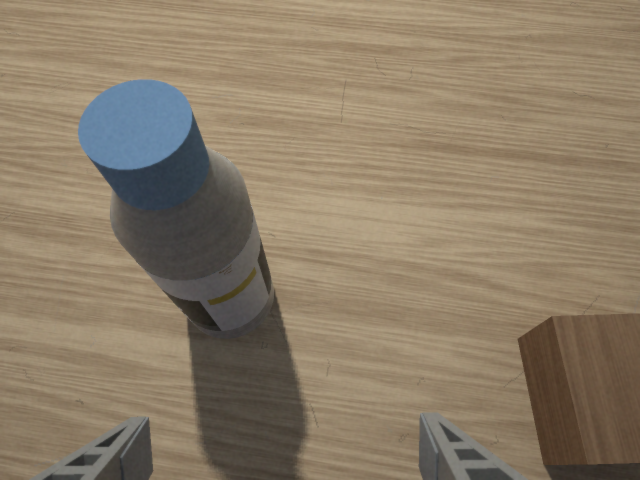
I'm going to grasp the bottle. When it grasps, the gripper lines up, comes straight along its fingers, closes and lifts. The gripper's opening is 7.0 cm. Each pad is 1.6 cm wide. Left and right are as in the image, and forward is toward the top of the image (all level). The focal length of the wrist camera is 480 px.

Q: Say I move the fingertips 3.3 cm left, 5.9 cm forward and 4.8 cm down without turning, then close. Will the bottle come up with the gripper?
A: Yes
